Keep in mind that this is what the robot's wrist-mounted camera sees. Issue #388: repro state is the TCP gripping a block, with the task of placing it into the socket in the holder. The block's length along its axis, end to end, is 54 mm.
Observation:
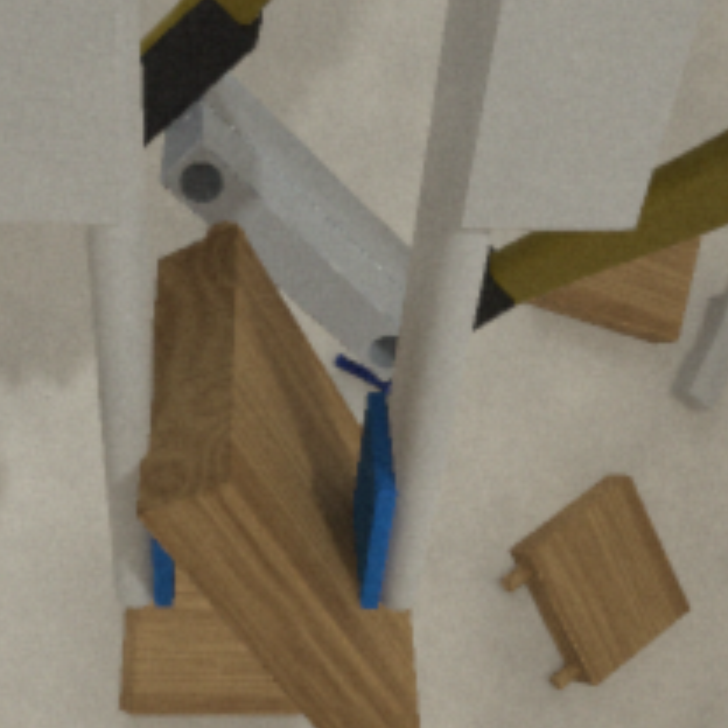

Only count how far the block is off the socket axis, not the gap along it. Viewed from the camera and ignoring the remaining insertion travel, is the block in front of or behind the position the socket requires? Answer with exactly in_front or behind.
behind
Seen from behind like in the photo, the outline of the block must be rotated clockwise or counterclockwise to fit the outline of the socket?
counterclockwise
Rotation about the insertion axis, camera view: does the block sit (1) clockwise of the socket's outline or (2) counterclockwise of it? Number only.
1
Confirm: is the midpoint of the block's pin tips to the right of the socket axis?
No
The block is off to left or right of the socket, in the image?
Left
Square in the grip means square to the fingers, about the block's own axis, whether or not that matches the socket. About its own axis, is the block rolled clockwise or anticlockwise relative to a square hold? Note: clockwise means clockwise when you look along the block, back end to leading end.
Anticlockwise
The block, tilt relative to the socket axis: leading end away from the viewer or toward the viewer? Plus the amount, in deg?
3.4 degrees toward
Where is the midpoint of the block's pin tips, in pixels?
[290, 340]
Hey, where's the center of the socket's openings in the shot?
[299, 271]
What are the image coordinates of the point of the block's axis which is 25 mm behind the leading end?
[291, 467]
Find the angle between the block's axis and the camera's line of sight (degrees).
39.1
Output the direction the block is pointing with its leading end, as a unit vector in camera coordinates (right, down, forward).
[0.03, -0.80, 0.60]
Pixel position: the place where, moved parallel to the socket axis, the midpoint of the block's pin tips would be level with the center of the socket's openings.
[290, 309]
